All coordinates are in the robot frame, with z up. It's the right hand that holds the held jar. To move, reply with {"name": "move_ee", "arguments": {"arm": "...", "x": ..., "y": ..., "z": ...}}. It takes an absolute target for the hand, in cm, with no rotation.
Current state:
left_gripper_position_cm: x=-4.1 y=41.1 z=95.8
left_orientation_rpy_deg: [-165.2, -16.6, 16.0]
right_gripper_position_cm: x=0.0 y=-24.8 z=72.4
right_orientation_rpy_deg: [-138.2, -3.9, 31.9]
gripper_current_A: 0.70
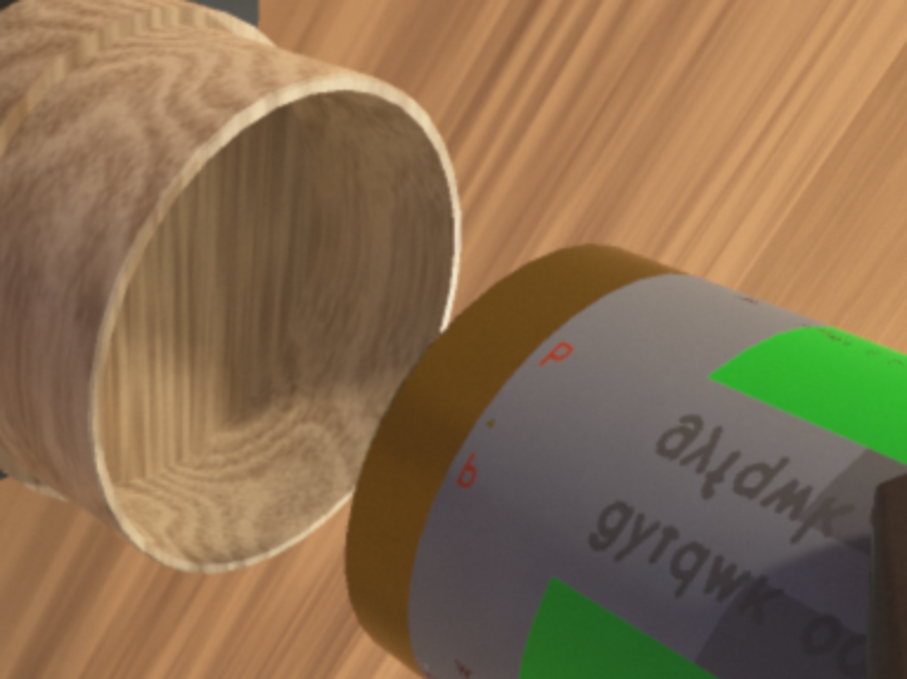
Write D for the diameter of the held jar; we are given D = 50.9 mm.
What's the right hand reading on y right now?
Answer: -24.8
